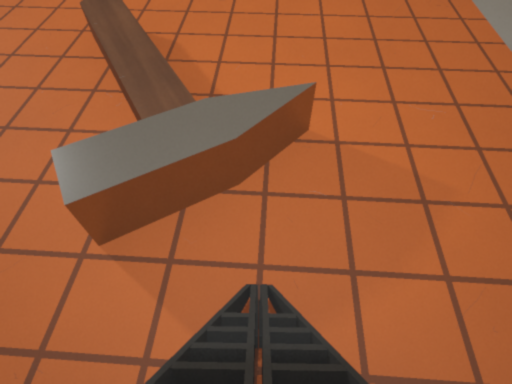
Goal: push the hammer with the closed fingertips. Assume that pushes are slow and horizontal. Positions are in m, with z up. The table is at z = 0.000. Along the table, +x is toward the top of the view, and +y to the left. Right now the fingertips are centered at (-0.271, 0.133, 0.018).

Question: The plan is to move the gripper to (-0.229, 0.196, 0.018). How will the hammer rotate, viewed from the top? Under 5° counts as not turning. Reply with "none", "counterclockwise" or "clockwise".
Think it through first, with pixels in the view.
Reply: The push goes from (259, 289) to (94, 184).
In the view, it goes mostly left.
The center of mass is at (179, 147). Projected to the push's height, it's at (177, 141).
The push's line passes below the center of mass.
Pushing left, below the center of mass, turns it clockwise.
Answer: clockwise

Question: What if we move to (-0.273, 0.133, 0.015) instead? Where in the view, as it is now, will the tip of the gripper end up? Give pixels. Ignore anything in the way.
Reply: (259, 300)

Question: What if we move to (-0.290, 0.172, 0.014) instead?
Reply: (120, 363)

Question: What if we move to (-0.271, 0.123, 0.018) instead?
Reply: (289, 289)

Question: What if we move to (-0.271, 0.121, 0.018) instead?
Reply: (297, 289)

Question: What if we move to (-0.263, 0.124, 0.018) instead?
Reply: (285, 266)

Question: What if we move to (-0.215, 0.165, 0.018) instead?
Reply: (179, 156)
